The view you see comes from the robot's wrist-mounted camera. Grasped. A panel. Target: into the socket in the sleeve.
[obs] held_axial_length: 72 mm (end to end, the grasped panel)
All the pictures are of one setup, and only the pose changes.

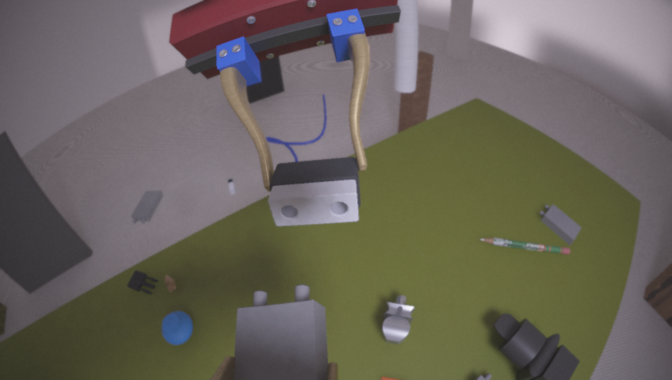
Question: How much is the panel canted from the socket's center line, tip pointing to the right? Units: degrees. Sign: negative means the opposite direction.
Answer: -7
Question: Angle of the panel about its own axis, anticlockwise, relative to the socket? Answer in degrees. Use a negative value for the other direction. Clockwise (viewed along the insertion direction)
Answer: +13
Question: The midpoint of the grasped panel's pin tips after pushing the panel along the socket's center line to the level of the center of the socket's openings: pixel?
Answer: (286, 256)
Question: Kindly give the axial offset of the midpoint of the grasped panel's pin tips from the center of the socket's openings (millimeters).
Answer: 20.8

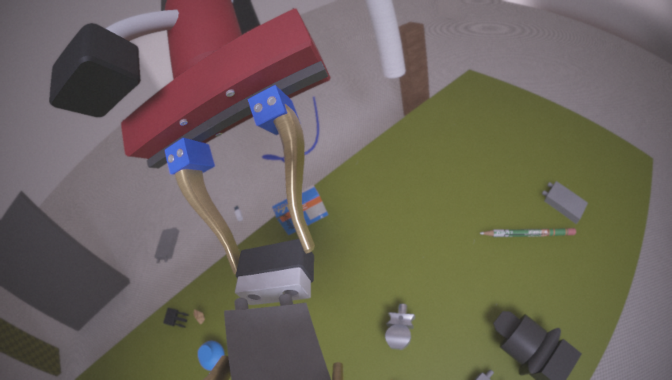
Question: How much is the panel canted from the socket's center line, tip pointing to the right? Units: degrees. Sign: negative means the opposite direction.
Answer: -14
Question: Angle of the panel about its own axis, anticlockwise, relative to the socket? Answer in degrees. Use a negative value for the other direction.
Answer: -28
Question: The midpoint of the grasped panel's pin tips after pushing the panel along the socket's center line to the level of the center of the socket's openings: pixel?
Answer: (264, 288)
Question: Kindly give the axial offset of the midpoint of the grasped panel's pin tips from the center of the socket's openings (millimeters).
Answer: 5.9

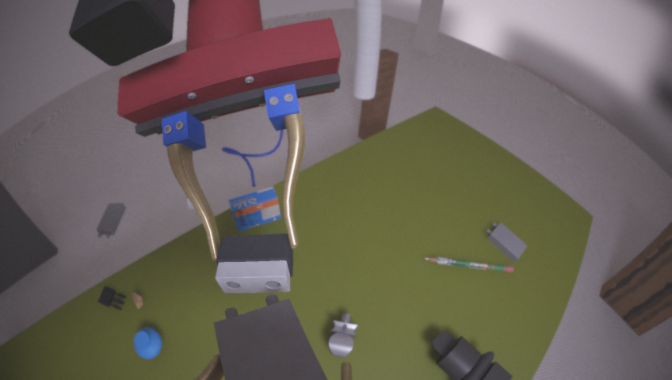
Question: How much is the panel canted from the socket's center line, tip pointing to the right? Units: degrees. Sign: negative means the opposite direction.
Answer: -16
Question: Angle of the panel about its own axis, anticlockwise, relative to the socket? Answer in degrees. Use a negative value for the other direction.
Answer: +1
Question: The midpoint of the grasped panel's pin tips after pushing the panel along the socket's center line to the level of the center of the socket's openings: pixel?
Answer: (252, 285)
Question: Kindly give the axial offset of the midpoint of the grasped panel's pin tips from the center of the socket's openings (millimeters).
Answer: 11.3

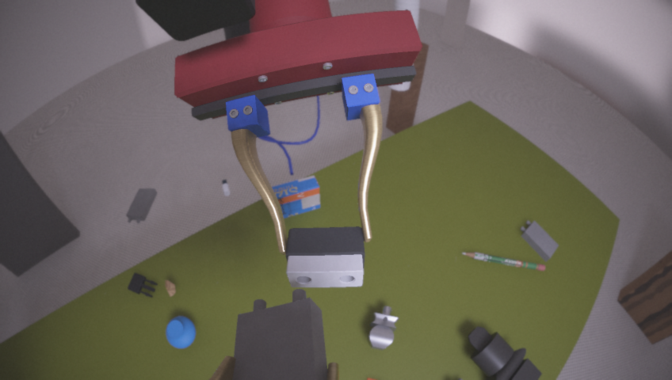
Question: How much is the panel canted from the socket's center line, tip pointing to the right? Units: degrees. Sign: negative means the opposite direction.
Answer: -5
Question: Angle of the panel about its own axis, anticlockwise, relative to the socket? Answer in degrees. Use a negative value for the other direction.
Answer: +18
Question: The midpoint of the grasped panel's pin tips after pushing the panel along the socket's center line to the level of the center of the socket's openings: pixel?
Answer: (281, 278)
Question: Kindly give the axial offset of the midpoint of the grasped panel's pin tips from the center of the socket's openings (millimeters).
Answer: 10.9

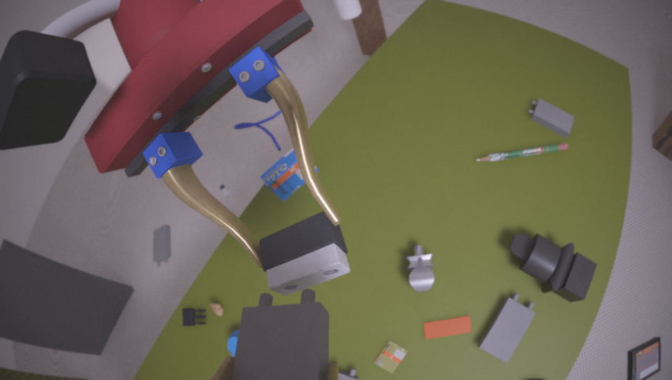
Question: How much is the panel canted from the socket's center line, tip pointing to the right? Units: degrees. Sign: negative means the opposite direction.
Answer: +14
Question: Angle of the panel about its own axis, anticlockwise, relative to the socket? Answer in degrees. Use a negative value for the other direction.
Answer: -8
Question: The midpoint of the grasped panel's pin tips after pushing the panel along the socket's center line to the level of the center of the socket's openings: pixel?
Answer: (285, 287)
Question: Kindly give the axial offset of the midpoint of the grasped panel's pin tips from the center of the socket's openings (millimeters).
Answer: 3.4

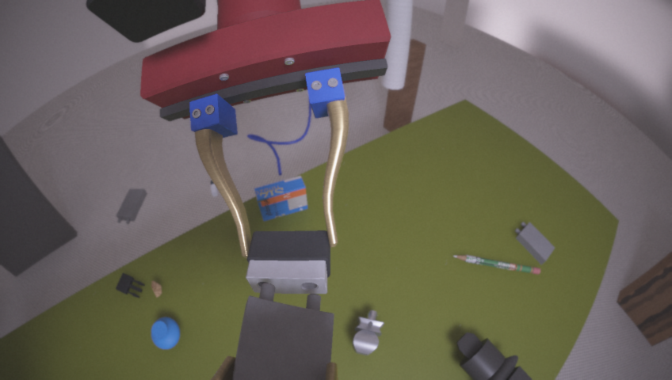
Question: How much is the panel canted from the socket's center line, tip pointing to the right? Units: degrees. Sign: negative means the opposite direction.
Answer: +3
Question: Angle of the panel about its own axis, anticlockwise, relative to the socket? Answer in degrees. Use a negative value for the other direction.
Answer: -24
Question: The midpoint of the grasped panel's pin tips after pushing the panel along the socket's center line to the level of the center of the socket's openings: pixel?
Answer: (292, 282)
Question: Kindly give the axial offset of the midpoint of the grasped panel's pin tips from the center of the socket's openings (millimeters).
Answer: 4.3

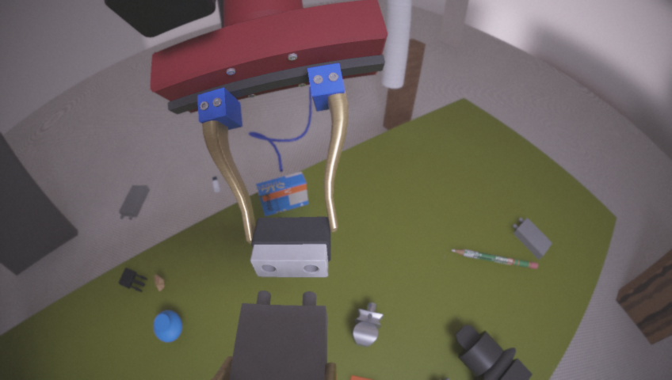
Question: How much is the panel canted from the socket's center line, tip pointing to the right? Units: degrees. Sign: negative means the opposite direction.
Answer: 0
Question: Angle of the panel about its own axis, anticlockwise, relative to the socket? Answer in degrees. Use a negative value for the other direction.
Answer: 0
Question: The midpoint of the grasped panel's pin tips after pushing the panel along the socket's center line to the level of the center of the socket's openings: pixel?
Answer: (289, 269)
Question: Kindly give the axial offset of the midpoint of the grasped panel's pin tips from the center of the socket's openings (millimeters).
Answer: 13.9

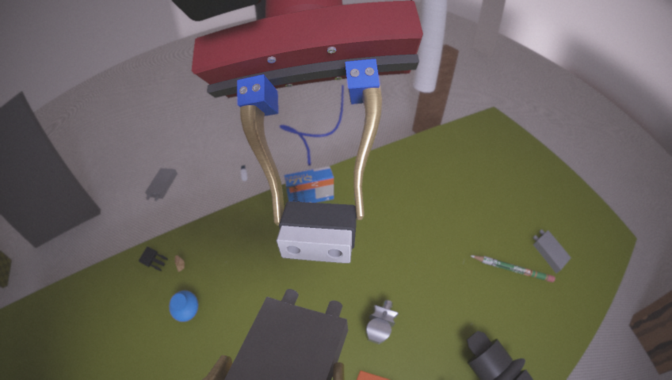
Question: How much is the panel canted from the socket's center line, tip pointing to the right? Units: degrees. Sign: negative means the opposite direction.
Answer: +11
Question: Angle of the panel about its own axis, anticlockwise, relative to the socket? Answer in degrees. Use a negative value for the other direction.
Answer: +3
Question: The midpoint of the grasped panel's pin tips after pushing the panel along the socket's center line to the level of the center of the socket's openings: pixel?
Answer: (321, 254)
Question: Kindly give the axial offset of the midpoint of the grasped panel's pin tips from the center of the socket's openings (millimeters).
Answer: 25.5
